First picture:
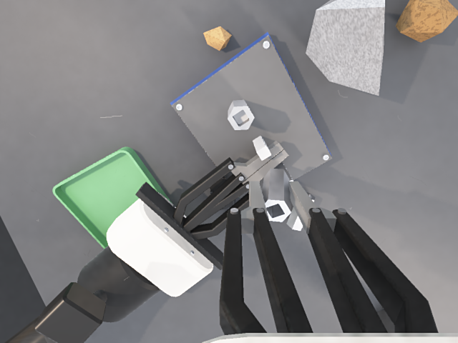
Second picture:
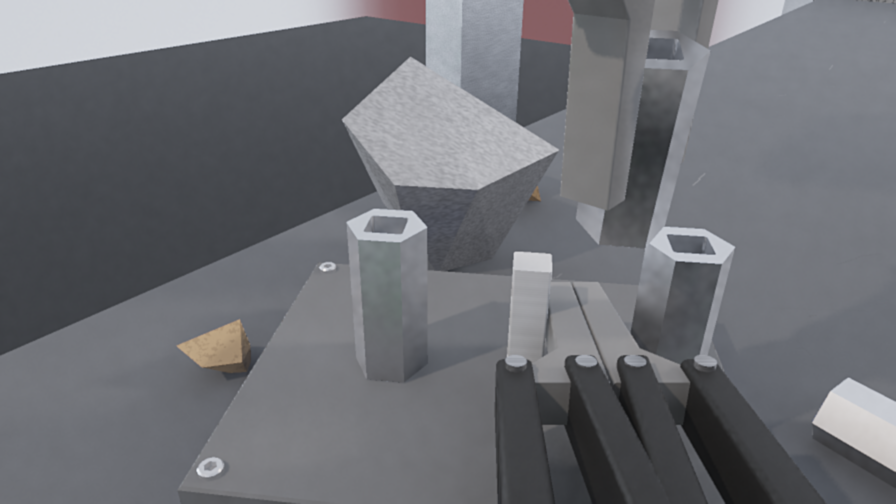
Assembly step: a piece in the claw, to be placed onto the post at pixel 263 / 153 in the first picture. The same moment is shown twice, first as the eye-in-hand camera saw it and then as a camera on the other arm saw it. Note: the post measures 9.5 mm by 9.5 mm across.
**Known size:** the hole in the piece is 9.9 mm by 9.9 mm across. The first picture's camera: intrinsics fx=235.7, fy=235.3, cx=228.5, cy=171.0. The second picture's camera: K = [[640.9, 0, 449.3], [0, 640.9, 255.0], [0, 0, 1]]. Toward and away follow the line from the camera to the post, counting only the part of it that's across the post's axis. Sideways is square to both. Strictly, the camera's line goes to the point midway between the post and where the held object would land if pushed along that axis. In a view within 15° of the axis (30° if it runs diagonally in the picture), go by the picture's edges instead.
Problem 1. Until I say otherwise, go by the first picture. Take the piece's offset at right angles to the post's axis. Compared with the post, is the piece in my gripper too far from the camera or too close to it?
It's too far from the camera.
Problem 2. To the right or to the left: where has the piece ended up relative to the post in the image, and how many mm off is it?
To the right, 1.3 mm
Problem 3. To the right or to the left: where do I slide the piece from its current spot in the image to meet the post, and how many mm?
To the left, 1.3 mm
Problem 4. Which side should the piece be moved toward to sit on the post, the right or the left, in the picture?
left
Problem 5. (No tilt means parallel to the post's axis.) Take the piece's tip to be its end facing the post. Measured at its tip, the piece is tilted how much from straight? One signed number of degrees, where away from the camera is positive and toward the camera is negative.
-1.7°
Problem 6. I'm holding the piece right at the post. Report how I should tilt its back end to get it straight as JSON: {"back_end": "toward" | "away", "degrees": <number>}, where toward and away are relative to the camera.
{"back_end": "toward", "degrees": 1.7}
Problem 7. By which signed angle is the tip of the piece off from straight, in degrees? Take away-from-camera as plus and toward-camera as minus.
-1.7°
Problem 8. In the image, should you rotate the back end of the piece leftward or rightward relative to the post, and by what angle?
Rightward, 12.9°
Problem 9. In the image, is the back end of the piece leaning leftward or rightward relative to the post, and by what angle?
Leftward, 12.9°
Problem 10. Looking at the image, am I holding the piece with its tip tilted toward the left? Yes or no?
No
